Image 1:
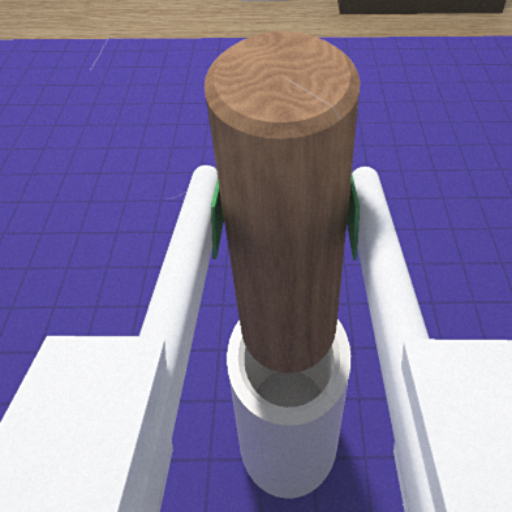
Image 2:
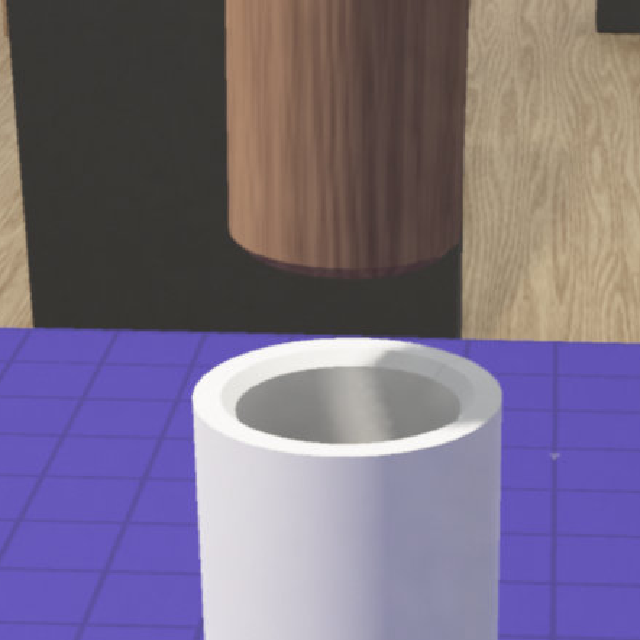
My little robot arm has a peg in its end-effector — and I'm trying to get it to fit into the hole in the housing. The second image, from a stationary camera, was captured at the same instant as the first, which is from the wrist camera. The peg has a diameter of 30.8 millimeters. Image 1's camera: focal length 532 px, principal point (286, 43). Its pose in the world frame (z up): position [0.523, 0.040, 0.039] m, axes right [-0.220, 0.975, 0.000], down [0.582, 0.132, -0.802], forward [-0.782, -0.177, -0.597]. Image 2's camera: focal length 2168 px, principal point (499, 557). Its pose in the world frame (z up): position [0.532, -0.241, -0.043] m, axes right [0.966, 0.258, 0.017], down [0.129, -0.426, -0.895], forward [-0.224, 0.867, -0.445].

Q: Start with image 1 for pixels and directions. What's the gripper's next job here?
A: It's lined up and straight, so push it straight in.
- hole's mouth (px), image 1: (289, 353)
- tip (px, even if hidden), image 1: (288, 322)
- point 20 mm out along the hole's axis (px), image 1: (289, 325)
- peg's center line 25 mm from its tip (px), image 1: (287, 283)
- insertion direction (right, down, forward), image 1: [0.00, 0.80, 0.60]
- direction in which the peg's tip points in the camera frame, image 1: [0.01, 0.79, 0.62]
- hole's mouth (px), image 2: (348, 393)
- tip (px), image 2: (345, 243)
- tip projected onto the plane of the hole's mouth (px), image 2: (347, 394)
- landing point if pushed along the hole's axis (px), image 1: (288, 353)
